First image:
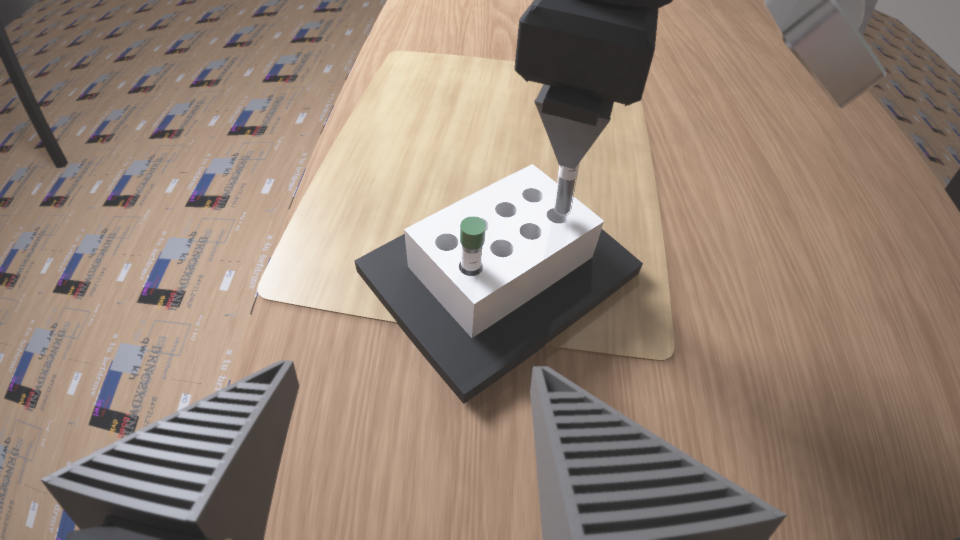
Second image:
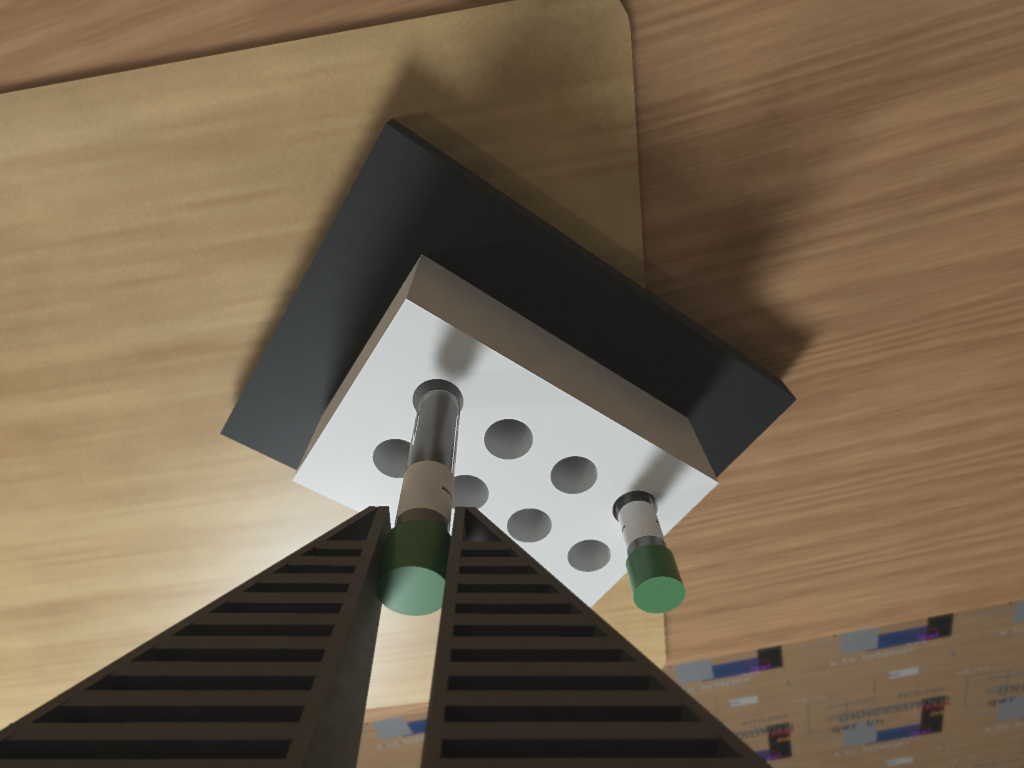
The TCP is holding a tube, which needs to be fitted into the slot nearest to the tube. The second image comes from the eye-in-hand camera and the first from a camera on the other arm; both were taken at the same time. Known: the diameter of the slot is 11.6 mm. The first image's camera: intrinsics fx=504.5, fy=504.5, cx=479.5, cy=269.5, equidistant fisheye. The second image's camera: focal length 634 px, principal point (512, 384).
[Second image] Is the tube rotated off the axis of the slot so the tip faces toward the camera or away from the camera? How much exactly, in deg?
toward, 3 degrees
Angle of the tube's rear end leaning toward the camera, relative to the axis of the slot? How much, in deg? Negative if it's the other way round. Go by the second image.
-3
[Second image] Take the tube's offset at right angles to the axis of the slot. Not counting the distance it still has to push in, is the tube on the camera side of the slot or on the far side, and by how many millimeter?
On the camera side, 2.1 mm.
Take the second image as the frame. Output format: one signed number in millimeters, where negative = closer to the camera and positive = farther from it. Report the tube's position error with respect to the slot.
-2.1
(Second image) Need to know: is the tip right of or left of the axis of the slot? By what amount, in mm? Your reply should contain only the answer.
right, 0.5 mm
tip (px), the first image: (562, 210)
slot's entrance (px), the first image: (557, 215)
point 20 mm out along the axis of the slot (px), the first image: (563, 187)
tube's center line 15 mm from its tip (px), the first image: (565, 188)
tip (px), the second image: (439, 405)
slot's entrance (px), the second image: (438, 401)
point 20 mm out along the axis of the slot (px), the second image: (429, 452)
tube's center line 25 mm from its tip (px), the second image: (428, 481)
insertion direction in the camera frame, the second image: [-0.02, -0.49, 0.87]
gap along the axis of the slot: 5.4 mm
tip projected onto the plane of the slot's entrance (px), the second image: (441, 393)
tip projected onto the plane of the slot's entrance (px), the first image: (560, 217)
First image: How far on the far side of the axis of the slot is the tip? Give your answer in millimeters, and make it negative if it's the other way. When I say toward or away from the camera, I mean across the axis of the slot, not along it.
-1.0
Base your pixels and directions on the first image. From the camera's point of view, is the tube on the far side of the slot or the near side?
The near side
